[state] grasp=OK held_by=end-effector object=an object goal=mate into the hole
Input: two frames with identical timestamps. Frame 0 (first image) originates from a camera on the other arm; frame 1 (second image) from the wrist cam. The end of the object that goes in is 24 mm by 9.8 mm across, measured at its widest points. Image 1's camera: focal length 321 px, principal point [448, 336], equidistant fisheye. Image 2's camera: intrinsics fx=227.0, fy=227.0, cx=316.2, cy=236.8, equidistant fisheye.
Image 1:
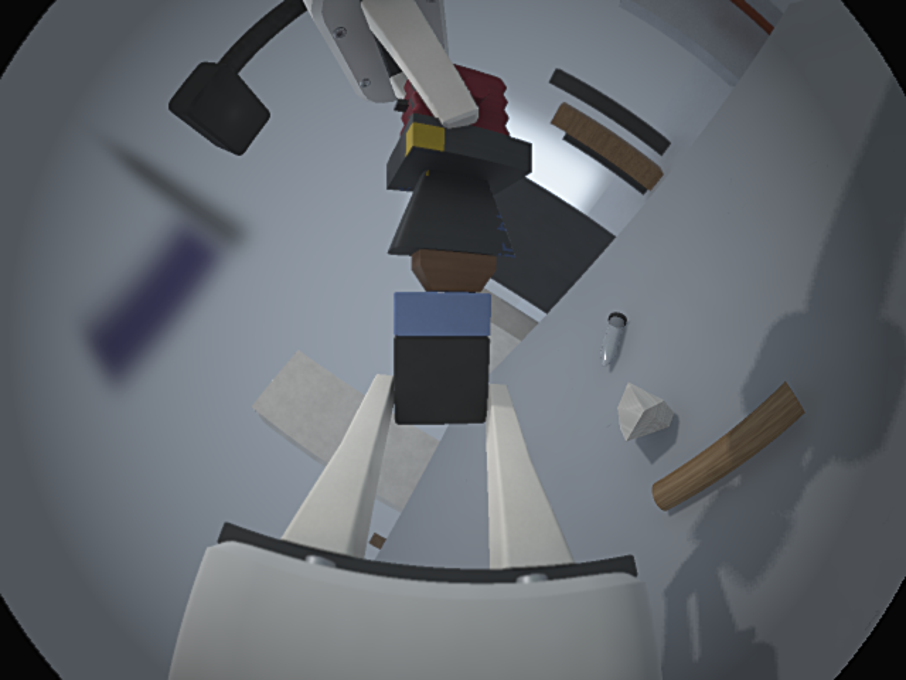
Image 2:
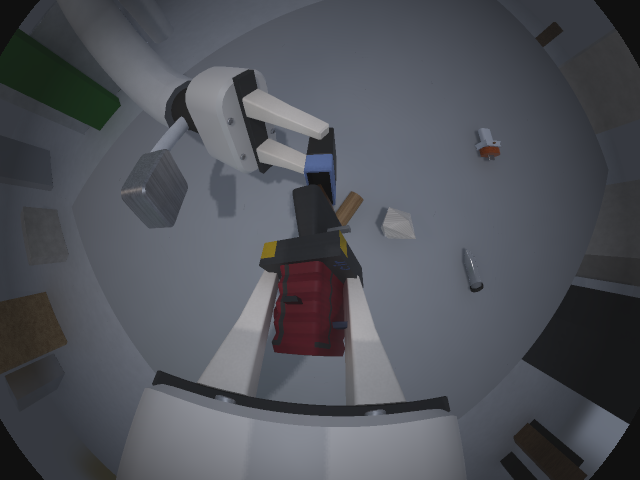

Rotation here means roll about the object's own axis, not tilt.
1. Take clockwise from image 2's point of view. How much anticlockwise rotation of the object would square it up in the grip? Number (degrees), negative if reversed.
-25

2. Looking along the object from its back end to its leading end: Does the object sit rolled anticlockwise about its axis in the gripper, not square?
yes
